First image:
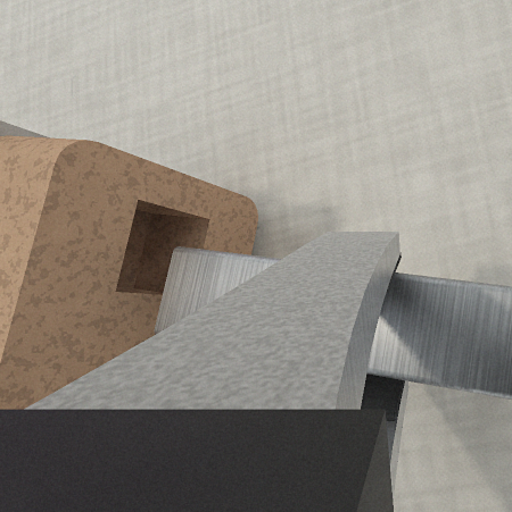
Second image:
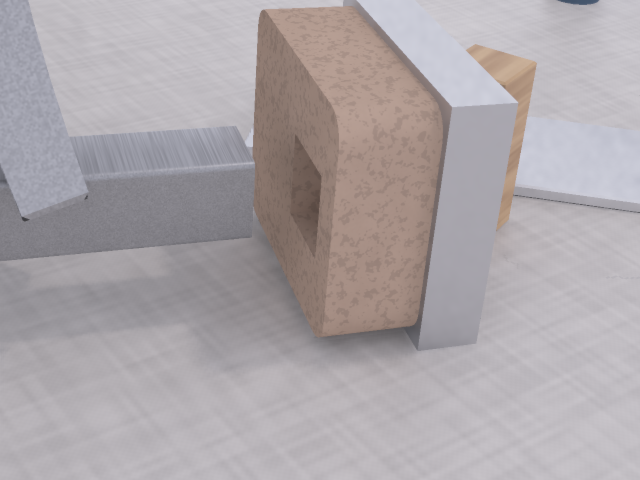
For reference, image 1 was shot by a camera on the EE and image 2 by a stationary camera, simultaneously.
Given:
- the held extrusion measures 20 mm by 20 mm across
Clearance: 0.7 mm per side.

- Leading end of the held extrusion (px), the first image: (200, 293)
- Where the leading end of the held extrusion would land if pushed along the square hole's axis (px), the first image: (158, 287)
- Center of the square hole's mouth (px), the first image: (167, 251)
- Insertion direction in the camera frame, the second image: [0.96, -0.09, 0.28]
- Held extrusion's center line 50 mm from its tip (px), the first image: (392, 322)
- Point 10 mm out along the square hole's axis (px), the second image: (262, 199)
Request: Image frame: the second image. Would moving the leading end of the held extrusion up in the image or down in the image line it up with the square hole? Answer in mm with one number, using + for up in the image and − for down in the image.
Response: -4.6
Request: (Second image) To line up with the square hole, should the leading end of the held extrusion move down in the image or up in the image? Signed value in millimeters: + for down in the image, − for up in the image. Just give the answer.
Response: 4.6
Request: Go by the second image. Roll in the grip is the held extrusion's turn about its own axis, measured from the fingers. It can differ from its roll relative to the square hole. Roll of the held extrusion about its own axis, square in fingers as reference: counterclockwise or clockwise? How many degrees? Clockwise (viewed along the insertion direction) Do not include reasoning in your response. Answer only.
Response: Clockwise, 30°
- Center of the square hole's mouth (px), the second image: (305, 195)
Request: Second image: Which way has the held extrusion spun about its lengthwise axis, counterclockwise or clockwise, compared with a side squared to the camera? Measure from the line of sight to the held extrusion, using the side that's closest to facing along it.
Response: Clockwise
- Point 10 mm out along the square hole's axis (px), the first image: (200, 255)
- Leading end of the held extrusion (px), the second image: (243, 181)
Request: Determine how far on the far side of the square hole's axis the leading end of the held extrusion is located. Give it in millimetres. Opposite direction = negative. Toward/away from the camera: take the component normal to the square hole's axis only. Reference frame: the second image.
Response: 7.6
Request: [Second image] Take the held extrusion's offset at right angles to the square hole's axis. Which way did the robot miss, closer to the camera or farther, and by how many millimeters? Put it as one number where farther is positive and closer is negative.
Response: +7.6 mm
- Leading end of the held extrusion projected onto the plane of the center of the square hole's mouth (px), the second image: (294, 177)
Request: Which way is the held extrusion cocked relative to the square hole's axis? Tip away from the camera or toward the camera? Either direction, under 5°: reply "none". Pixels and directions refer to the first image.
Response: none
